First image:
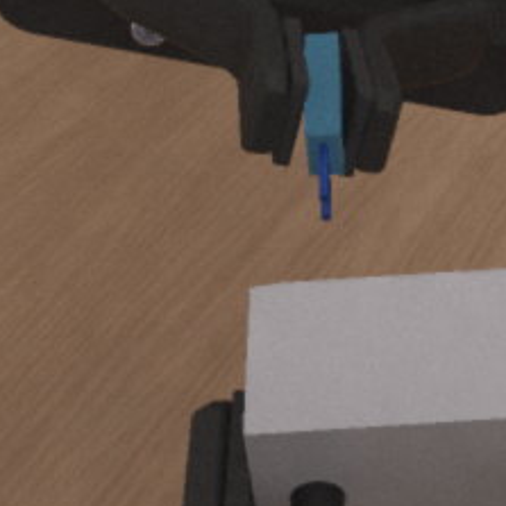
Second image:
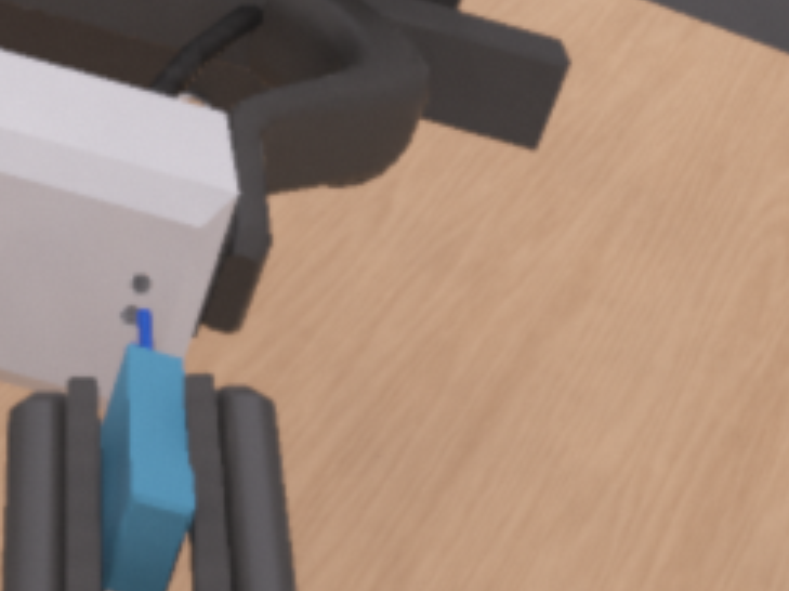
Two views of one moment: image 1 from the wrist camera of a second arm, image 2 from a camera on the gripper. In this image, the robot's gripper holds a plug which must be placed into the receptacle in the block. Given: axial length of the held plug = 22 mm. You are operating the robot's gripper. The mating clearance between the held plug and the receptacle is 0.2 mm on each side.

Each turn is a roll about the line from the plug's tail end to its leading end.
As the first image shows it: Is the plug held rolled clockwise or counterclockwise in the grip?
Counterclockwise
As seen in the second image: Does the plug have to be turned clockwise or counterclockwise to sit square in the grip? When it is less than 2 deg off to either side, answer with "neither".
Counterclockwise
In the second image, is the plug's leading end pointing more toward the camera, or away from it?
Away
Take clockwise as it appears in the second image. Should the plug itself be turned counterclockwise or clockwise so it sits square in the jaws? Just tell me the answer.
Counterclockwise
